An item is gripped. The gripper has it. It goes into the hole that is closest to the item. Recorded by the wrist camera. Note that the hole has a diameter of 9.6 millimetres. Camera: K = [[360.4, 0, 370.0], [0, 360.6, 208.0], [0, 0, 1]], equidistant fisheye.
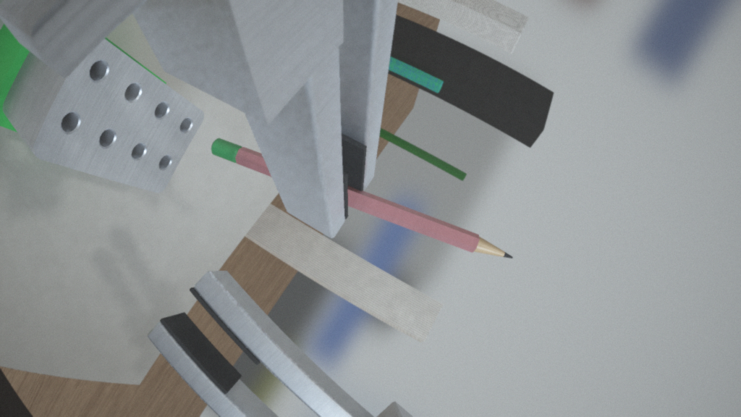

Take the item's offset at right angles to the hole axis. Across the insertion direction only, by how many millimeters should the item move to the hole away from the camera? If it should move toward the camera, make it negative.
-5.0 mm
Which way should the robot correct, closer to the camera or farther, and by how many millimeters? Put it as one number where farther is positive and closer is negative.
-5.0 mm
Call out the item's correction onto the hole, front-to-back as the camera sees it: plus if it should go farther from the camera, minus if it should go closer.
-5.0 mm
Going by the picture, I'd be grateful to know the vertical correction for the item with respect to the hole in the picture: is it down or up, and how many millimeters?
Up, 1.3 mm
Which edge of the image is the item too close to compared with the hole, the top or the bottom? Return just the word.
bottom
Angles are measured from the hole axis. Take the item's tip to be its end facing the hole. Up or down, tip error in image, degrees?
Down 9°
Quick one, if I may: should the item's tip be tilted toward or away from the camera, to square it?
Away
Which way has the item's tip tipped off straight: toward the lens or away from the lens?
Toward the lens, by 4°.
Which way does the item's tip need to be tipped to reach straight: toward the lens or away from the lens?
Away from the lens, by 4°.
